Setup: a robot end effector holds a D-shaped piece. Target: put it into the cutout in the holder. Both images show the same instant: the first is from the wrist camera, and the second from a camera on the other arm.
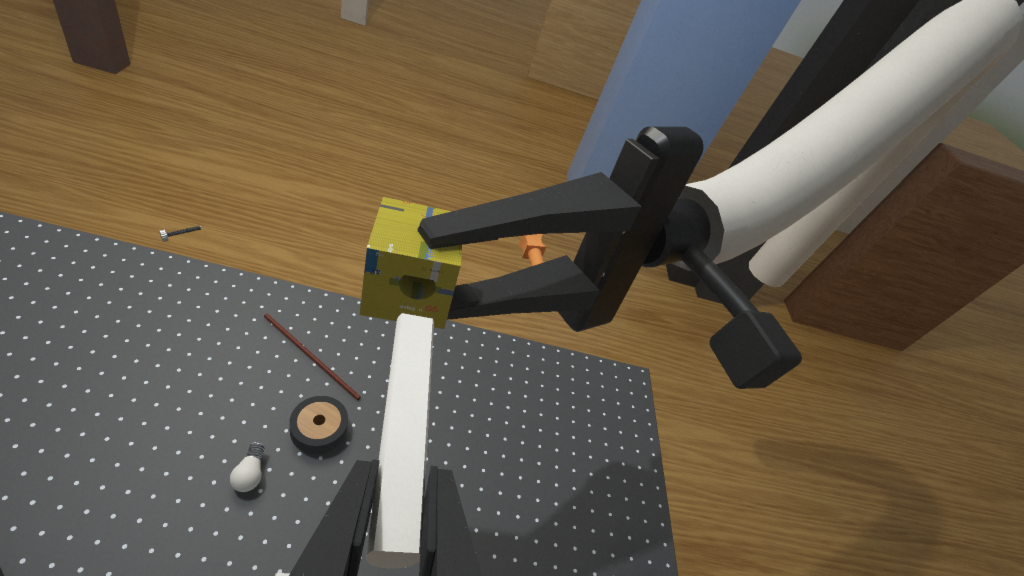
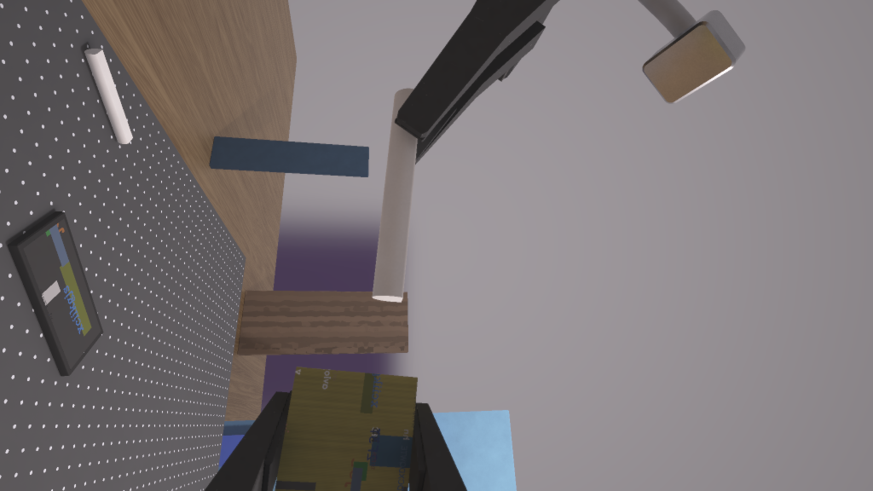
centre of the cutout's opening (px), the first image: (417,285)
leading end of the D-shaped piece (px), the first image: (415,323)
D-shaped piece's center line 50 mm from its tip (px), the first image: (405,428)
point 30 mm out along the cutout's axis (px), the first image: (409,332)
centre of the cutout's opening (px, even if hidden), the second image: (368,374)
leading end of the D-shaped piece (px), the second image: (391,299)
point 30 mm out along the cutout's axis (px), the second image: (378,296)
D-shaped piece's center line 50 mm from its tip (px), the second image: (402,183)
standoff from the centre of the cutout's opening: 29.3 mm
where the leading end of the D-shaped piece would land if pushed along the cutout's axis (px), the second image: (382,375)
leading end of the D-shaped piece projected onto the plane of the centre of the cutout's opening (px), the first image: (422,278)
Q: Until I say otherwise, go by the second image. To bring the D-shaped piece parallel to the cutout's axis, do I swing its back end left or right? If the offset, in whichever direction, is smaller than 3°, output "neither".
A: neither
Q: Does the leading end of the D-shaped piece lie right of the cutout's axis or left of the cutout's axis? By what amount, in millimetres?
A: right, 5.2 mm
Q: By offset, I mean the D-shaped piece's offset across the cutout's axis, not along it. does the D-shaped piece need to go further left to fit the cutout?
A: yes
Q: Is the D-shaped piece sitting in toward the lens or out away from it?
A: in
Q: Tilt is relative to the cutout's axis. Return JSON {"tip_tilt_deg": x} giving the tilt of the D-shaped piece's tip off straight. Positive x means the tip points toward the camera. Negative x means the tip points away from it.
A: {"tip_tilt_deg": -3}
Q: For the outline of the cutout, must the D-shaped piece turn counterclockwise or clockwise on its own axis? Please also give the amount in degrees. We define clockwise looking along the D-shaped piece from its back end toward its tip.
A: counterclockwise, 3°
